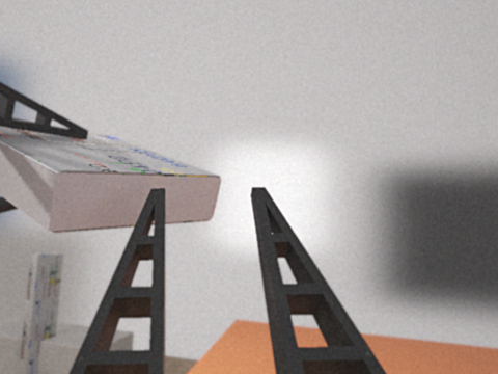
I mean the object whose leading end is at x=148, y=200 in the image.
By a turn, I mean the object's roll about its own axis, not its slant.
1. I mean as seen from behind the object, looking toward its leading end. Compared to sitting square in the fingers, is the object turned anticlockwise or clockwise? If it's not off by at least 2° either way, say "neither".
clockwise
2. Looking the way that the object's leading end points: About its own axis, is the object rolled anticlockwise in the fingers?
no
